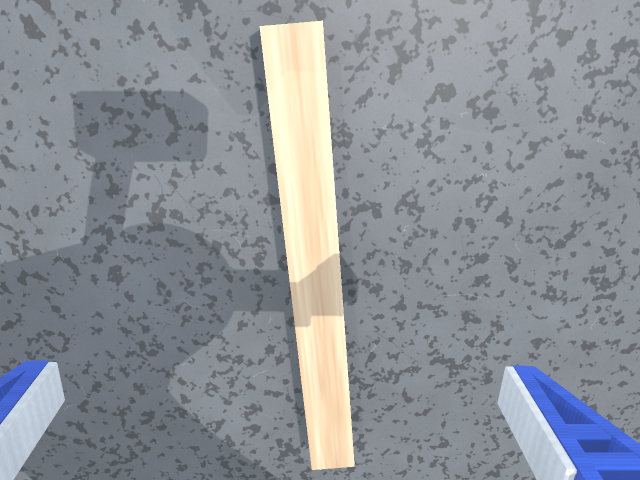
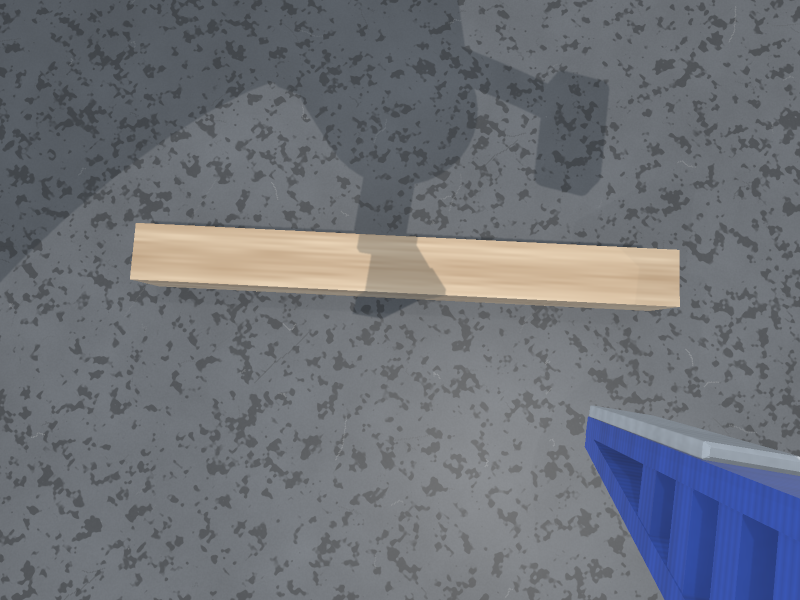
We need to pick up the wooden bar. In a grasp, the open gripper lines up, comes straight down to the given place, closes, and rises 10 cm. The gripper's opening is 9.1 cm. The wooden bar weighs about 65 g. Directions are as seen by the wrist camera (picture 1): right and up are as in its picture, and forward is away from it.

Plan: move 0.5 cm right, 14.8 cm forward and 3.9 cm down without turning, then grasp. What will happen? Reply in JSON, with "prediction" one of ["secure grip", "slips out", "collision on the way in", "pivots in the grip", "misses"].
{"prediction": "secure grip"}

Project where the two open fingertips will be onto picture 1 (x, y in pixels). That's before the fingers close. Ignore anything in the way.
[224, 374] and [404, 376]

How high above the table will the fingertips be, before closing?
1.1 cm
